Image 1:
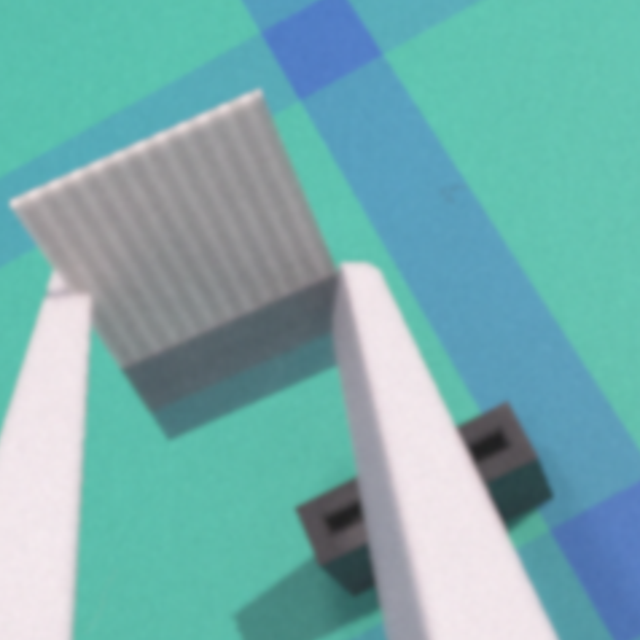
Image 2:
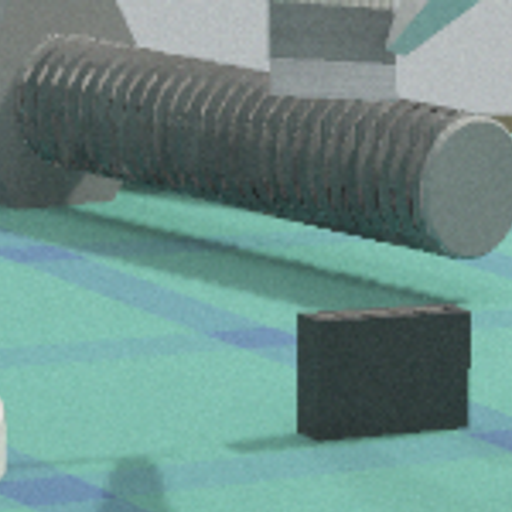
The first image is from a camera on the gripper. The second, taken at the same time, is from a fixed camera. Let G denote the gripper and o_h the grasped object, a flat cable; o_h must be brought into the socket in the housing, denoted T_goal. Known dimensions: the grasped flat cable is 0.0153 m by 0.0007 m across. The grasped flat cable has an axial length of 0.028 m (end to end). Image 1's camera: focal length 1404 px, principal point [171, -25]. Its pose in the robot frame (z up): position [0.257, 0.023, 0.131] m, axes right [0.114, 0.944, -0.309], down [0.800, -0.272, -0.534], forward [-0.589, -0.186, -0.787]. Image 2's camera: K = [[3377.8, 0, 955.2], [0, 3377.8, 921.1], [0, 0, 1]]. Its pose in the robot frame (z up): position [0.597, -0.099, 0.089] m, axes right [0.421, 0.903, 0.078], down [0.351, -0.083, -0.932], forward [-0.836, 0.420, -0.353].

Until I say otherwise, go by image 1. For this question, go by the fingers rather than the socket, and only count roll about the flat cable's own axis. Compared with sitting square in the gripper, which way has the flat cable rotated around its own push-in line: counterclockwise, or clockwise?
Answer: It has rotated counterclockwise, by 16 degrees.
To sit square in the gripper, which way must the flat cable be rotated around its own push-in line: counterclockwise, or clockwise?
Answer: It must be rotated clockwise, by 16 degrees.
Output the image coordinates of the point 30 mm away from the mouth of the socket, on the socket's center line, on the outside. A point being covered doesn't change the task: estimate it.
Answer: [333, 364]
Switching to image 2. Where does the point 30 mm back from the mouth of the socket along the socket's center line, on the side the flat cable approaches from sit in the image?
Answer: [390, 40]
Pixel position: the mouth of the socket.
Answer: [385, 312]
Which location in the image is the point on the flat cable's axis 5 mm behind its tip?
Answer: [332, 52]
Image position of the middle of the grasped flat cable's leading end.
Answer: [334, 98]
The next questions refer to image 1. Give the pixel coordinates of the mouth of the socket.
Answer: [414, 482]
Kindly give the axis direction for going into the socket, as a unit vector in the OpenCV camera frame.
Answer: [0.31, 0.53, 0.79]
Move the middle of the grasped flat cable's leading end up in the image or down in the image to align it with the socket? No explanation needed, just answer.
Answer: Down
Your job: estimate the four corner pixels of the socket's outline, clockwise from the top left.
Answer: [322, 518], [498, 429], [507, 445], [329, 534]
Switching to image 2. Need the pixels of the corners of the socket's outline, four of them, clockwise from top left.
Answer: [319, 314], [443, 306], [450, 309], [325, 317]
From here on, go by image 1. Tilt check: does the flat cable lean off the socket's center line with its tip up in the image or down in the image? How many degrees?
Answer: 11° down
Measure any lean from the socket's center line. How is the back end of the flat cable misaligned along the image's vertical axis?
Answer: Tilted up
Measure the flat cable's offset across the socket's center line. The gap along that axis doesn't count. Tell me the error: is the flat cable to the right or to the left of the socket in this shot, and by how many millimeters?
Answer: To the left, 6 millimeters
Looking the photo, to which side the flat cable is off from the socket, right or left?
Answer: Left
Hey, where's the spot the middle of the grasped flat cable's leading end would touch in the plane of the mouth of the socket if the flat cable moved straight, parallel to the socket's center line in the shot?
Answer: [340, 477]
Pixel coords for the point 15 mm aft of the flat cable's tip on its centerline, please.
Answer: [204, 273]
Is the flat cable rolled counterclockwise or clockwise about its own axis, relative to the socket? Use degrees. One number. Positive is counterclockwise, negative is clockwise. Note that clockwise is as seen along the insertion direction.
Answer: -1
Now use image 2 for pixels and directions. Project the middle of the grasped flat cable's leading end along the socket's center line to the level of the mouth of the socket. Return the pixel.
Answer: [331, 309]
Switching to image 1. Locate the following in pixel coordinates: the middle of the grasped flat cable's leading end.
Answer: [268, 391]
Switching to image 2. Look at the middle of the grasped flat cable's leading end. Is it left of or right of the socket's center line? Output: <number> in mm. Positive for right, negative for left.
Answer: -6
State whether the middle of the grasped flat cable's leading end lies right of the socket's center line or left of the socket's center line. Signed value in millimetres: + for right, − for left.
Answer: -6
